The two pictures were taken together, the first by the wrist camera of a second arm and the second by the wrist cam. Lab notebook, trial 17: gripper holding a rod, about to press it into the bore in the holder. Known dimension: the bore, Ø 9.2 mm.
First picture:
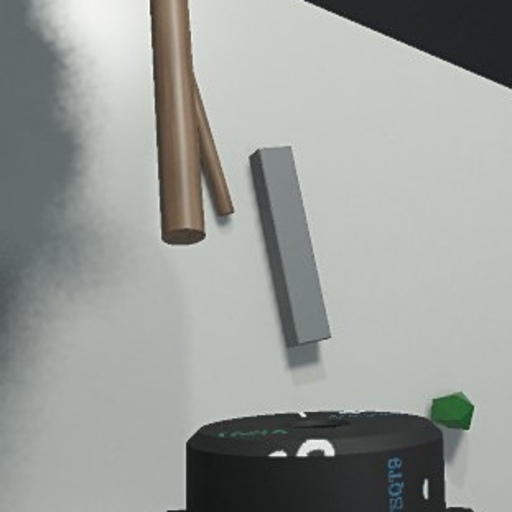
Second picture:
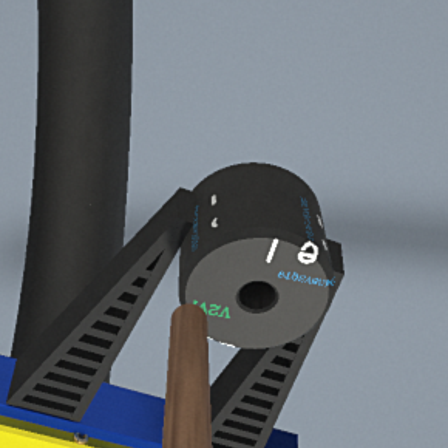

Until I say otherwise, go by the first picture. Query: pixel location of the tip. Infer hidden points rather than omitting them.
(183, 237)

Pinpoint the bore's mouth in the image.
(316, 424)

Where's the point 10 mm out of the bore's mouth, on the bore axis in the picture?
(315, 357)

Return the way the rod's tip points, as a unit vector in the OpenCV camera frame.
[0.15, 0.90, -0.41]

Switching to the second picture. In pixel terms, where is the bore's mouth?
(257, 297)

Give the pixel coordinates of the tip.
(189, 320)

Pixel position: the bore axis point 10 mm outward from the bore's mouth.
(259, 324)

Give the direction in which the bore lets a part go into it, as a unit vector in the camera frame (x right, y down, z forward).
[-0.03, -0.61, 0.79]

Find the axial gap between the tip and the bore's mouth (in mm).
30.4 mm

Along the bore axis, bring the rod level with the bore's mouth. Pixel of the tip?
(190, 232)

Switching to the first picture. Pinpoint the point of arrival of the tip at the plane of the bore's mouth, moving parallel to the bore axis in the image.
(183, 419)

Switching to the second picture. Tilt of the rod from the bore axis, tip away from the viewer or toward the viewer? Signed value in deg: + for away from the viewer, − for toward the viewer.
18

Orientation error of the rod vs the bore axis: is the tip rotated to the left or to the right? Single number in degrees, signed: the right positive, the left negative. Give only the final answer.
-1

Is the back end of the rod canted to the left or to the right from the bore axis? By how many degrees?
right, 1°

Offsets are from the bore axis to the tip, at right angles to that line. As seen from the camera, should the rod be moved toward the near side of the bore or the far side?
far

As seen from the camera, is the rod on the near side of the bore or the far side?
near

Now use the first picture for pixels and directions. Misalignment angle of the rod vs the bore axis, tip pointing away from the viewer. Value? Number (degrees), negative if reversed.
-17

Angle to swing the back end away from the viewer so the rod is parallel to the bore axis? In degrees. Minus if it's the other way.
-17
